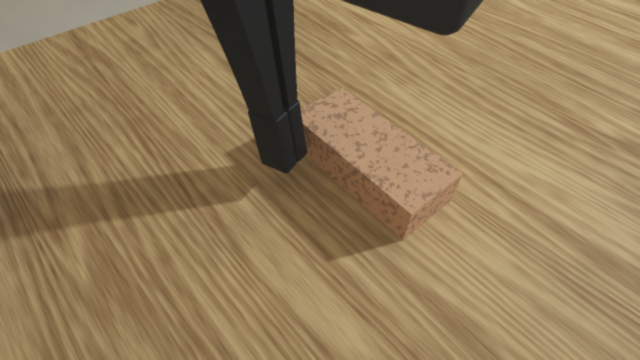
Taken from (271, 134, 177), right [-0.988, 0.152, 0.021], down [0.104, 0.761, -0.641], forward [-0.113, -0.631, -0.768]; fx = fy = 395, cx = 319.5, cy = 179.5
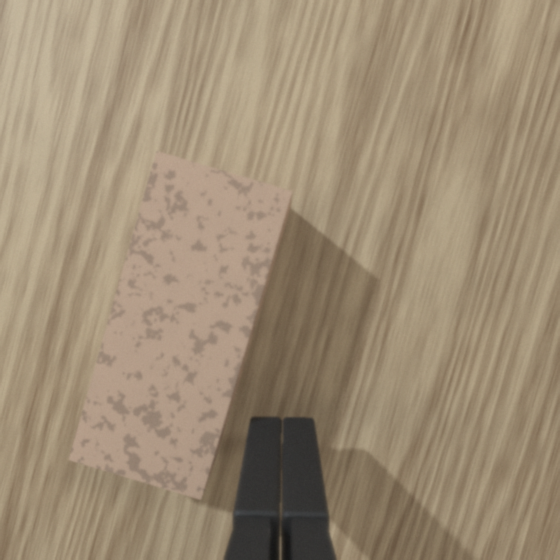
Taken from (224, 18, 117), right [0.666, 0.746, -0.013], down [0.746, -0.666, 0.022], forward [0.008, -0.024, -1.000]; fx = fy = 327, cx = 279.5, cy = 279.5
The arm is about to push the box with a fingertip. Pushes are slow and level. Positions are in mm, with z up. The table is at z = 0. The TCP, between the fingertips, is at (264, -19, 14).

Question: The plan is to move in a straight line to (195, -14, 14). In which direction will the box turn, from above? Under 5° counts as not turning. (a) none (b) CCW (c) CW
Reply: c

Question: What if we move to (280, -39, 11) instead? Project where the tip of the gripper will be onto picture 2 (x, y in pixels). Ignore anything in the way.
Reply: (269, 513)

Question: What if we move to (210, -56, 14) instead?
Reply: (83, 394)

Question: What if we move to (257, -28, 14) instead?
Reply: (246, 444)

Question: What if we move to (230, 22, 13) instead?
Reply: (307, 279)
